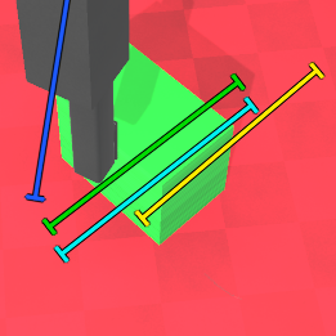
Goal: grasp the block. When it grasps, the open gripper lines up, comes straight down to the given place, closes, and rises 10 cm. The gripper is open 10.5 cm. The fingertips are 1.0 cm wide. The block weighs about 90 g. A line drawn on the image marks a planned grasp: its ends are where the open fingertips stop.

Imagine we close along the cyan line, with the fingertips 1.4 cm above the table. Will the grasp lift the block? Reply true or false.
true
